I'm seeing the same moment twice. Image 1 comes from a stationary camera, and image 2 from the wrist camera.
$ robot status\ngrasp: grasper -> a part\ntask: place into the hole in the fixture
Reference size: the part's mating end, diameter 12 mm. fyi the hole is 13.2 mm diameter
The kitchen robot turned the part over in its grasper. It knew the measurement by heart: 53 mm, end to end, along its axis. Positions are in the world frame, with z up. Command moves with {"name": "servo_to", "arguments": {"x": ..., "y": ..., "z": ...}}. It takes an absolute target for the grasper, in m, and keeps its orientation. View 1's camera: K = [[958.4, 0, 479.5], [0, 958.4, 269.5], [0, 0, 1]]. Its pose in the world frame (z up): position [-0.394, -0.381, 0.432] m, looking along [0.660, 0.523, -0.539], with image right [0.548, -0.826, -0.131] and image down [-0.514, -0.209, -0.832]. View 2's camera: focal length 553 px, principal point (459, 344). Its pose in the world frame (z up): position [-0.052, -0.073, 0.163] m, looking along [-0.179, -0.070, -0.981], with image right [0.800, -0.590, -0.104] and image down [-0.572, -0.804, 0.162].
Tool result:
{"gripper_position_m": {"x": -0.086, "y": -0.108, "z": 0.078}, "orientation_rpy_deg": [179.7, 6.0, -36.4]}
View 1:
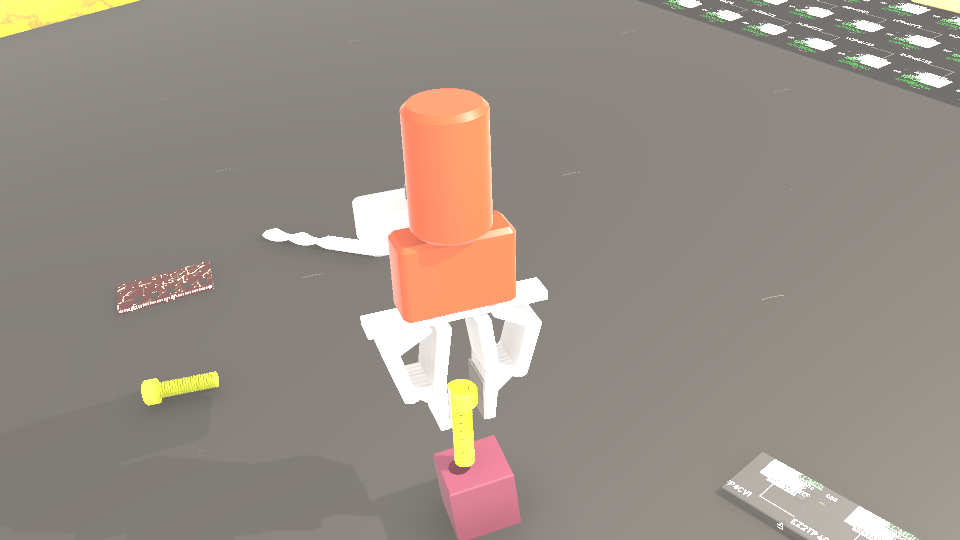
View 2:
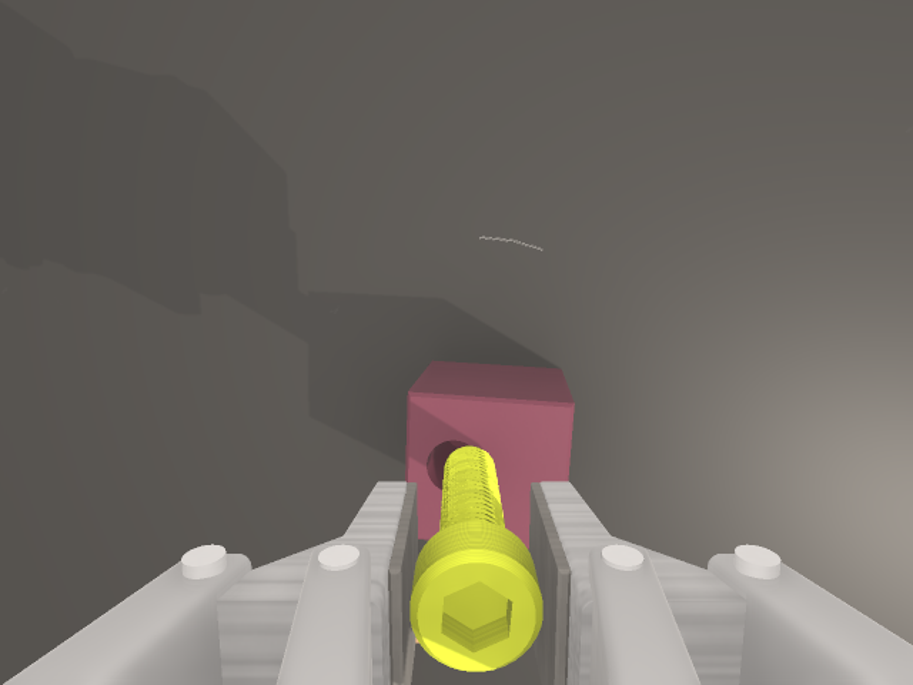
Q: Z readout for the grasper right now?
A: 0.078
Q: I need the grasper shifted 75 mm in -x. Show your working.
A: Now at {"x": -0.086, "y": -0.108, "z": 0.078}
Move by {"x": -0.075, "y": 0.000, "z": 0.000}
x: -0.086 - 0.075 = -0.161
y: -0.108 + 0.000 = -0.108
z: 0.078 + 0.000 = 0.078
=> {"name": "servo_to", "arguments": {"x": -0.161, "y": -0.108, "z": 0.078}}
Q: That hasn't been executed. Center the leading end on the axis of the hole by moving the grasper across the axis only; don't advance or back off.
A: {"name": "servo_to", "arguments": {"x": -0.089, "y": -0.106, "z": 0.078}}
